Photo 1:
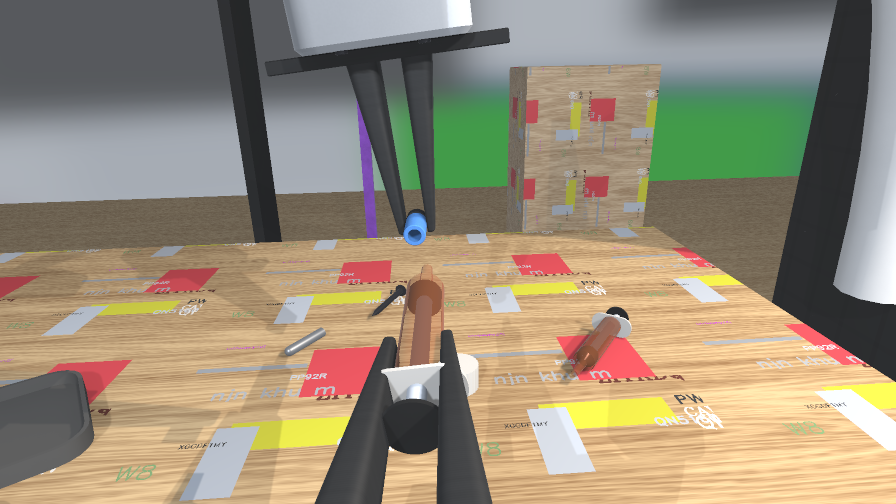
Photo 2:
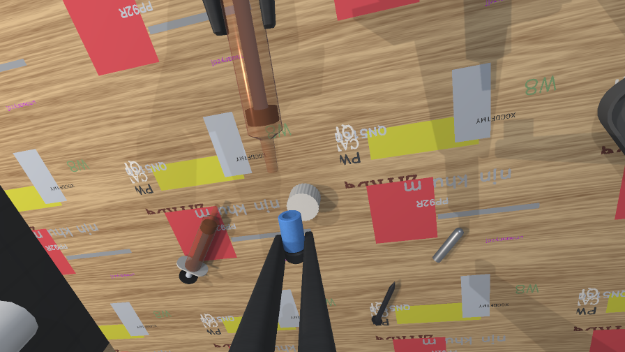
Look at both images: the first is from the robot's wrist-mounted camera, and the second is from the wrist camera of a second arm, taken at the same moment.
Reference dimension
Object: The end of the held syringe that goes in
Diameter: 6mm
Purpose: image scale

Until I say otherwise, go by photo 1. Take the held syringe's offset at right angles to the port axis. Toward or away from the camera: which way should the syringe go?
Toward the camera
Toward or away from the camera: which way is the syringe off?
Away from the camera
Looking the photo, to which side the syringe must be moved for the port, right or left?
Left
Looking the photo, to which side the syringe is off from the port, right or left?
Right
